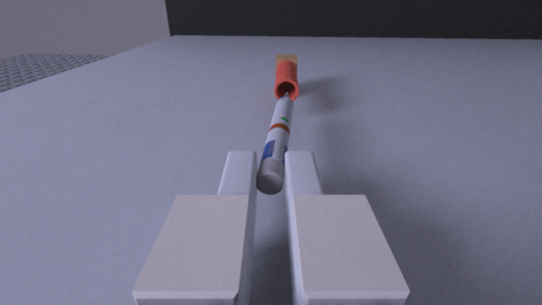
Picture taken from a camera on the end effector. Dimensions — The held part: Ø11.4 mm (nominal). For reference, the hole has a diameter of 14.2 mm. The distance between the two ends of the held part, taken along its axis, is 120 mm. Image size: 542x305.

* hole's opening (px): (286,91)
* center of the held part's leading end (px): (287,93)
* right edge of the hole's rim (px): (295,91)
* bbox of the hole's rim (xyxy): [277, 82, 295, 100]
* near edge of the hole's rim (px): (286,82)
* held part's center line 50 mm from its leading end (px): (282,118)
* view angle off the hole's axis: 16.6 degrees
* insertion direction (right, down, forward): [0.05, -0.47, 0.88]
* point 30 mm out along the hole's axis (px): (286,104)
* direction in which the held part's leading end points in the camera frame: [0.11, -0.48, 0.87]

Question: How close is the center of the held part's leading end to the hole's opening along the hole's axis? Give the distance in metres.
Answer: Unclear from this far: probably 0.000 to 0.020 m. A closer look would help.
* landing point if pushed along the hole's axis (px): (287,91)
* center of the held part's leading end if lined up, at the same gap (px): (286,92)

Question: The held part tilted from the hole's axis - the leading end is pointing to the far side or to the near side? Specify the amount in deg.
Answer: near side, 0.3 degrees

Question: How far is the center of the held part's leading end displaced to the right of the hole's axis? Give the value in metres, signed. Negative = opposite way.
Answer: 0.001

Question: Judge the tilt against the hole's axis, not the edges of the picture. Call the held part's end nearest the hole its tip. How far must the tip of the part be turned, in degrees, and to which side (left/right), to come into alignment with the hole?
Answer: 3.7 degrees, left

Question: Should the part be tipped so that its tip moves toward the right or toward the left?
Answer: Its tip should move toward the left.
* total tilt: 3.7 degrees
